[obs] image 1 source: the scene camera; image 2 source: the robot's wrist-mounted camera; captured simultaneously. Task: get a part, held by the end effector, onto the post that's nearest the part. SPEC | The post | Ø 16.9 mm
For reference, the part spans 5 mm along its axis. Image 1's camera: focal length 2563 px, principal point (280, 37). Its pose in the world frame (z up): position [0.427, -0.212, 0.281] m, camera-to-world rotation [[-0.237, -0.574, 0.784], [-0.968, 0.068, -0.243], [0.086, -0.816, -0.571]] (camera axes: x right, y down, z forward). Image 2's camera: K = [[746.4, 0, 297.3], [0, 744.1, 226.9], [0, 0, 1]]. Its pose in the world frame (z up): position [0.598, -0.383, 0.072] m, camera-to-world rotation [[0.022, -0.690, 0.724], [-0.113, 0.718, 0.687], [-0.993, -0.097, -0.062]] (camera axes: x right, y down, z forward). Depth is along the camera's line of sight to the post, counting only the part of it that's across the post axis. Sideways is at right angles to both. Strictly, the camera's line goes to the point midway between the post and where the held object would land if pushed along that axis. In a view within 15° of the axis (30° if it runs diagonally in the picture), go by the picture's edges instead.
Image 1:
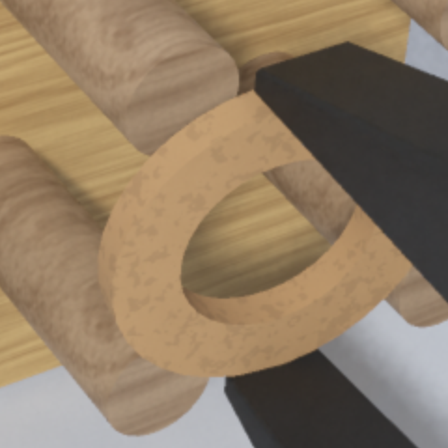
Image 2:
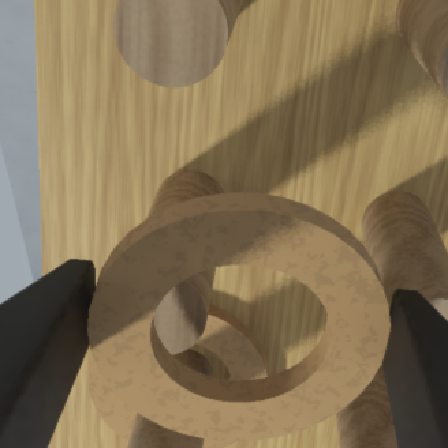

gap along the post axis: 9.9 mm
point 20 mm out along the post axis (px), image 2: (138, 384)
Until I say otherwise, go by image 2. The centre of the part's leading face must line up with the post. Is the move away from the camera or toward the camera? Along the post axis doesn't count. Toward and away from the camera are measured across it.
away
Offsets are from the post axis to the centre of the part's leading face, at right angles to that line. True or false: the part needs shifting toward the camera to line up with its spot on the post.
False
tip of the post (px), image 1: (182, 102)
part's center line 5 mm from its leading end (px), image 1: (279, 242)
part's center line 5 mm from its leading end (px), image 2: (241, 337)
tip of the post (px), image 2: (158, 315)
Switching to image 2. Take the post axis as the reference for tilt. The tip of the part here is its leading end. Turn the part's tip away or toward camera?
away
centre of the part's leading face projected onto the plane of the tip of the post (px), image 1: (222, 175)
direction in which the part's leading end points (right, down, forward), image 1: [-0.42, -0.60, 0.68]
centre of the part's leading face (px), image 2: (241, 316)
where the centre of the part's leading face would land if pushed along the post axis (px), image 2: (244, 286)
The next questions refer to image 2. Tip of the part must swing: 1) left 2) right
2
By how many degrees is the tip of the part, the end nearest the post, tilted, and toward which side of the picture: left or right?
4° to the left
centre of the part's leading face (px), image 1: (263, 217)
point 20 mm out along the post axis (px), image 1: (267, 189)
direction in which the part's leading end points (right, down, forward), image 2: [-0.06, -0.54, 0.84]
